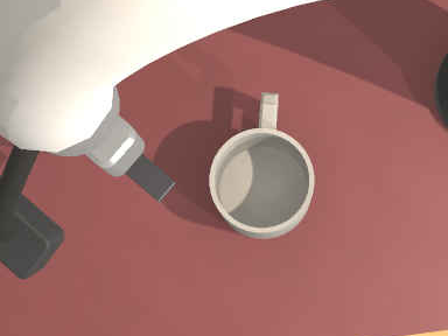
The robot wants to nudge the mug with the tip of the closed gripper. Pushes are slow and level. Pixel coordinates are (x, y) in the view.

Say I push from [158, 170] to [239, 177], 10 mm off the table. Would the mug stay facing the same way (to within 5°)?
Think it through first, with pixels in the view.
In the view, it goes mostly right.
The center of mass is at [263, 178].
The push's line passes through the center of mass.
Pushing right, through the center of mass, slides it with almost no turn.
Answer: Yes.
